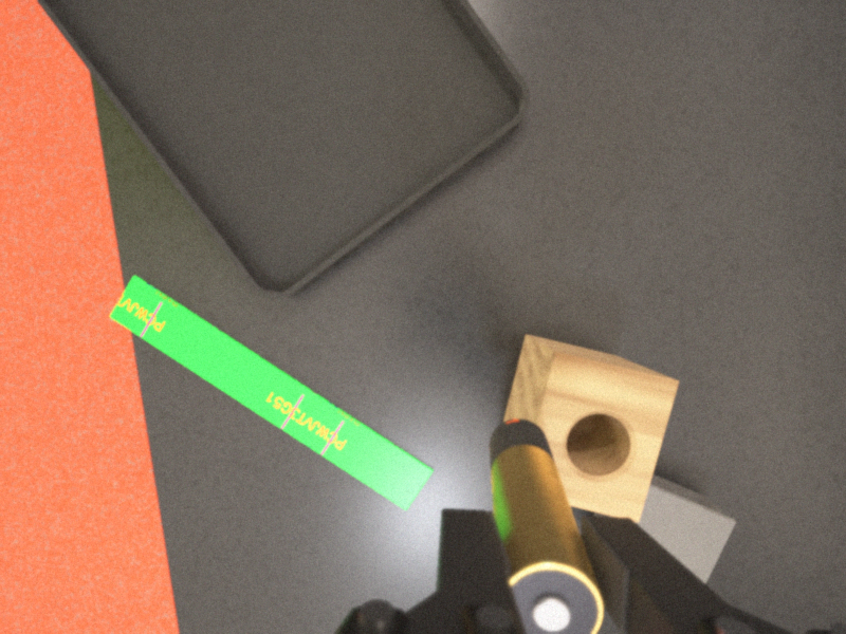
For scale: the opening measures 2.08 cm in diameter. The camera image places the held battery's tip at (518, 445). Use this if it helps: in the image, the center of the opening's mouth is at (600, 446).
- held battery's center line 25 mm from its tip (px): (526, 488)
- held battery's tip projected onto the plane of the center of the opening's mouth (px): (516, 440)
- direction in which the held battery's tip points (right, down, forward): [0.11, -0.18, 0.98]
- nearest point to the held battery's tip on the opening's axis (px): (604, 451)
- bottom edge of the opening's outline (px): (599, 477)
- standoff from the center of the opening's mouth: 4.3 mm
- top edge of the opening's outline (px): (600, 415)
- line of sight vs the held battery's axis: 26 degrees
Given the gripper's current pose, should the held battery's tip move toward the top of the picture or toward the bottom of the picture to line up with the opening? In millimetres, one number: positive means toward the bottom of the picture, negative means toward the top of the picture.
+1.6
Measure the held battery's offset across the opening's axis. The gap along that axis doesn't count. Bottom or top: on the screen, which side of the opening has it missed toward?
top
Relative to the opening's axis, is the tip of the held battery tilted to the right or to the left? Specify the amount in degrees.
4 degrees right
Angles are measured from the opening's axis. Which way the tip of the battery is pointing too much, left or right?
It points too much to the right.
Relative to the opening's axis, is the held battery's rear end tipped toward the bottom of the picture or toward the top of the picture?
down
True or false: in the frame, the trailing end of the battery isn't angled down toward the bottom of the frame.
False
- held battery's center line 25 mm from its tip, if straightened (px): (534, 478)
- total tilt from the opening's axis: 8 degrees
